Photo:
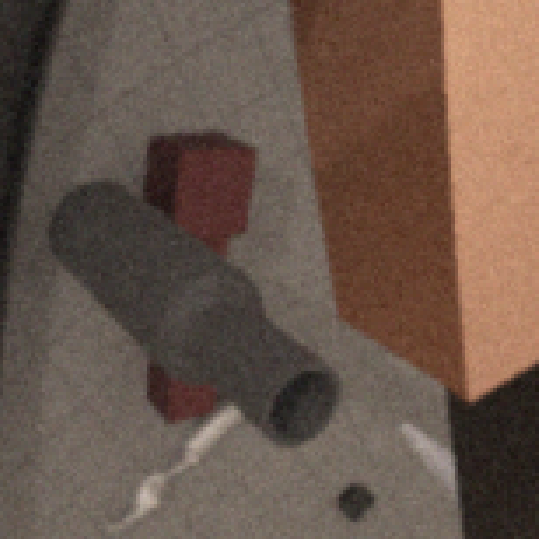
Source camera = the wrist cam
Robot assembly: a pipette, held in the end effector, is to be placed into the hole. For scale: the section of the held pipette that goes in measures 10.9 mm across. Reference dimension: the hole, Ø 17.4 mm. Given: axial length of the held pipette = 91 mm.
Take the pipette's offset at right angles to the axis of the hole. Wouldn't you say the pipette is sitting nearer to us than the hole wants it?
Yes

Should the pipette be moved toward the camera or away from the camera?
away from the camera

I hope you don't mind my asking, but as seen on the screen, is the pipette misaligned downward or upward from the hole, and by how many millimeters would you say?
Upward, 9 mm

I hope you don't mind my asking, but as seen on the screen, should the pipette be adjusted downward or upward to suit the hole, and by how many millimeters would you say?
Downward, 9 mm

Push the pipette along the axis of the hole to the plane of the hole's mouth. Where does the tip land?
[289, 338]

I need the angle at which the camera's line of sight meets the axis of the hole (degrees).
46°

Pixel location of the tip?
[404, 427]

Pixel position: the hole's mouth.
[303, 405]

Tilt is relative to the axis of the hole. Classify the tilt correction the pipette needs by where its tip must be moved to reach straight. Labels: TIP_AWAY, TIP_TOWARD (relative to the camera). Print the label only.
TIP_AWAY

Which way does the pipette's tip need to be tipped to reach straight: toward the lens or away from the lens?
Away from the lens, by 10°.

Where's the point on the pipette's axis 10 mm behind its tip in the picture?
[441, 462]

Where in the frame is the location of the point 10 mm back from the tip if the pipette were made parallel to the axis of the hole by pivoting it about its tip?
[440, 455]
